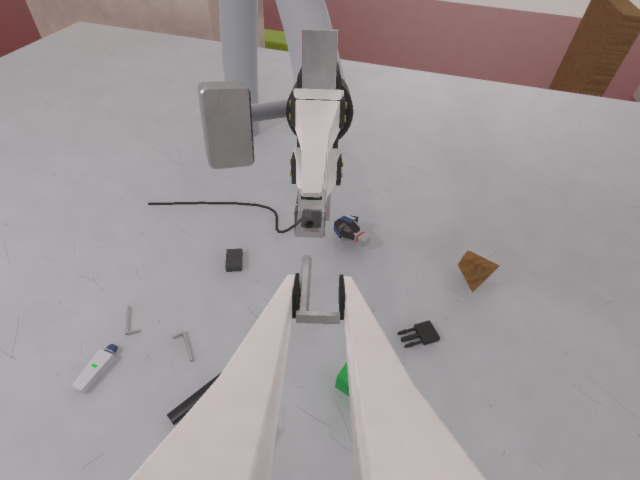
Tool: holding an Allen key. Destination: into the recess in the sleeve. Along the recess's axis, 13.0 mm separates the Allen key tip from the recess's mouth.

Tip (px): (306, 258)
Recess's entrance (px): (309, 224)
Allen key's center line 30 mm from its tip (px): (303, 309)
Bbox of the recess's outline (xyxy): [304, 220, 314, 228]
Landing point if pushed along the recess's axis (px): (308, 241)

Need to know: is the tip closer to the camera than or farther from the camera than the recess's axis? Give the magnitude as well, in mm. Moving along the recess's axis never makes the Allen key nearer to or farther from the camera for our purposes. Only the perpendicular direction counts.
Farther, 7.8 mm

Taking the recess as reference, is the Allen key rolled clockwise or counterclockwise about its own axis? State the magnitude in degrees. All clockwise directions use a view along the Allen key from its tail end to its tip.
Hard to tell from this view: probably between 16.0° clockwise and 12.0° counterclockwise. I'd look again from closer, or from another side.
